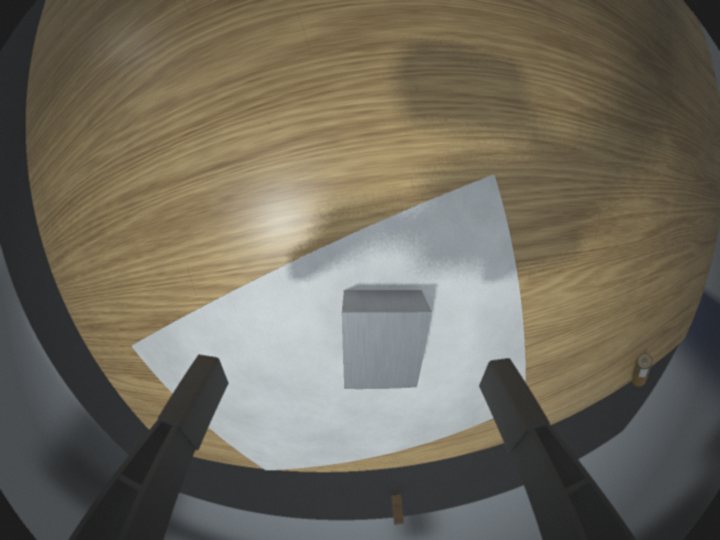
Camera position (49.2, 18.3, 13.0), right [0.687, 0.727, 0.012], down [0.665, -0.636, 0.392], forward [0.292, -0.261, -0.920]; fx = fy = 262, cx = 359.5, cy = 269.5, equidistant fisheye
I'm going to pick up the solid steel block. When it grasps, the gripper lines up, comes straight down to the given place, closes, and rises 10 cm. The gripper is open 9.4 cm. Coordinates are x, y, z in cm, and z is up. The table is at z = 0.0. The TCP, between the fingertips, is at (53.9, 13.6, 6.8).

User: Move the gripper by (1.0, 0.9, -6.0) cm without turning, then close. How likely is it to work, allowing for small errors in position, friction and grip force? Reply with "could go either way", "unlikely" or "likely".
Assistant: likely
